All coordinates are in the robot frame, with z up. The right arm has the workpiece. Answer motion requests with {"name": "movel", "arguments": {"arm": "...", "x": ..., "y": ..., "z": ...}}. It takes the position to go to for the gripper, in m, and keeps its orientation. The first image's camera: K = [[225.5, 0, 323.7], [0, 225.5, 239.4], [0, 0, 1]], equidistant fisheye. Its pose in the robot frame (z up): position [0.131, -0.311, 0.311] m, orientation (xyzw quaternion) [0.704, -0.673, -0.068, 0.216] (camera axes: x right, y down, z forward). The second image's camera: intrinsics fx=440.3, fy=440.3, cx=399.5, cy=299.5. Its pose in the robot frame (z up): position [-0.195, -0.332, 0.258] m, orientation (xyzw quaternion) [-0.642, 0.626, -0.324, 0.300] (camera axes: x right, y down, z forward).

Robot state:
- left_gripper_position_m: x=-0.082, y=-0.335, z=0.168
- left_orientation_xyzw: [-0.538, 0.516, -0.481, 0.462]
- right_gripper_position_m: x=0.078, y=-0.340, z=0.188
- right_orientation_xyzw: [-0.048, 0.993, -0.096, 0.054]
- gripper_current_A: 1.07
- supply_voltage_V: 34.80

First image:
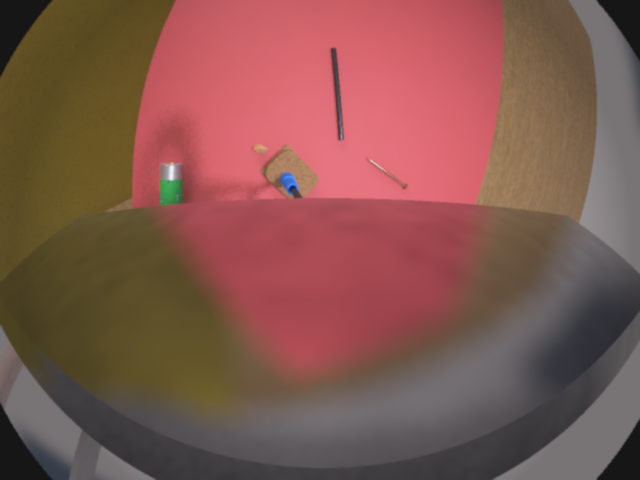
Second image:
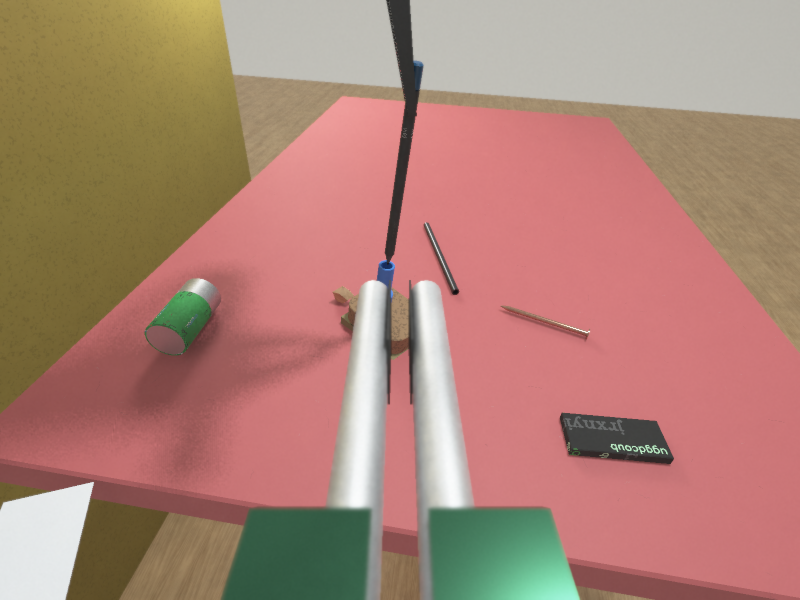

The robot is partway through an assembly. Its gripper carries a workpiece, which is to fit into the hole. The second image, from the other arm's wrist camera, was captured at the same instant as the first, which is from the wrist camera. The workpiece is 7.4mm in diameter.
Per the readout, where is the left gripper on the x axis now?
-0.082
